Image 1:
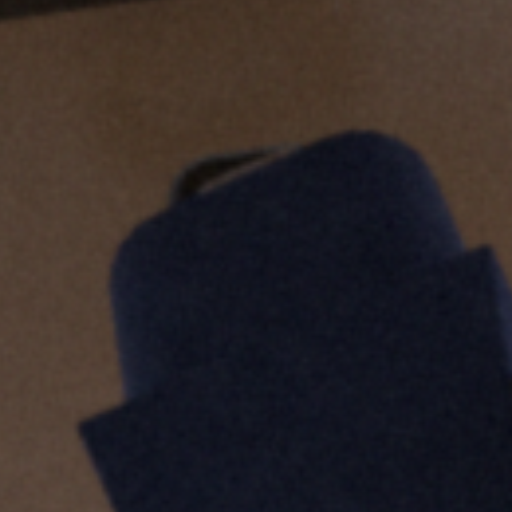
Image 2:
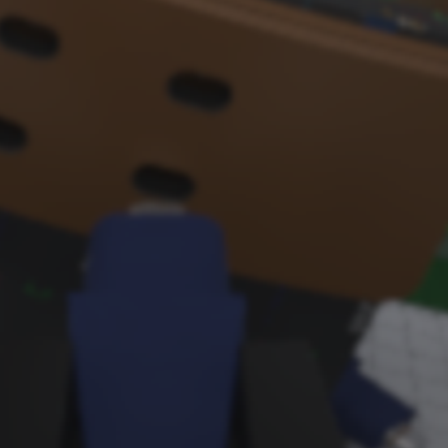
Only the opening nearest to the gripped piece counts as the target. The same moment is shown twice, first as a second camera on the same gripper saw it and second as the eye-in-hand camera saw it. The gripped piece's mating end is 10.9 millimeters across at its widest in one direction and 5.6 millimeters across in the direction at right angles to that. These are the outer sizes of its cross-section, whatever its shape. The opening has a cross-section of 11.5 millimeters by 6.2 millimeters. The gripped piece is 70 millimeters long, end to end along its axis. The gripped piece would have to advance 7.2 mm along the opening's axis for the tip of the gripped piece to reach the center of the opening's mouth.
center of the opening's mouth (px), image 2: (163, 184)
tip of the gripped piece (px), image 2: (157, 215)
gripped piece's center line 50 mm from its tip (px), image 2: (155, 387)
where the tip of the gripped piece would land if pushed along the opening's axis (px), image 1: (250, 157)
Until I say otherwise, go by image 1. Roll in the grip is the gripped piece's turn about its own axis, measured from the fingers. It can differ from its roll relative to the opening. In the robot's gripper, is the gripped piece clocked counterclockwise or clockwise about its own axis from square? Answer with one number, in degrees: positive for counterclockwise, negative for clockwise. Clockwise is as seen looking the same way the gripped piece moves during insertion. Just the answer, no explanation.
0
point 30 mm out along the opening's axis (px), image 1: (303, 378)
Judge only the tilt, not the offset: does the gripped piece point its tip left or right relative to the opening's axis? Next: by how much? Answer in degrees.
0°
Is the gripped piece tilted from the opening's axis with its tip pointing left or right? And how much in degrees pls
0°
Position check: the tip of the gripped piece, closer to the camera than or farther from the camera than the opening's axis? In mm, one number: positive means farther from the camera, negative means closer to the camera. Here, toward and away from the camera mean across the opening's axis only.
-3.0
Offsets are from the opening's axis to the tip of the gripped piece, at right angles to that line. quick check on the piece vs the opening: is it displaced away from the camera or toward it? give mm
toward the camera, 3.0 mm
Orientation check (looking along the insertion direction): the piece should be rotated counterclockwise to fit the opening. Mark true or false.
False
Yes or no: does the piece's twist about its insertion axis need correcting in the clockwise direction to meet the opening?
Yes
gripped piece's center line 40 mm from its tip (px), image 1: (336, 466)
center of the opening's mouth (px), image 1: (253, 195)
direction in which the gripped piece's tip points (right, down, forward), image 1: [0.00, -0.42, 0.91]
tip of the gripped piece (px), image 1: (261, 196)
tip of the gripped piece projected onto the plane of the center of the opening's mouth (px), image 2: (157, 196)
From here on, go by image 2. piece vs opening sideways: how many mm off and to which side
1.1 mm, left
